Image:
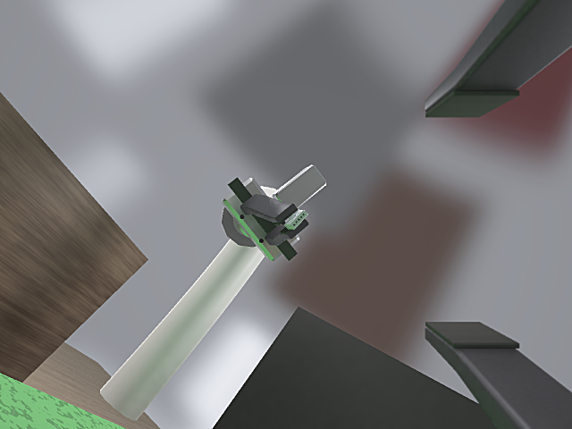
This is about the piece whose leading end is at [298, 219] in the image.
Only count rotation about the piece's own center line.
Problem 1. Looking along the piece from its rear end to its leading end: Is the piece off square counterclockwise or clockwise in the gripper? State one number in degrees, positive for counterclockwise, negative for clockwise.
-7
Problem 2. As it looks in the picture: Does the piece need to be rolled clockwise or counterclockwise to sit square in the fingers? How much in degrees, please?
clockwise, 7°
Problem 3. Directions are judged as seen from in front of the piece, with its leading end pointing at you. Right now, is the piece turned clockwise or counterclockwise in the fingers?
counterclockwise
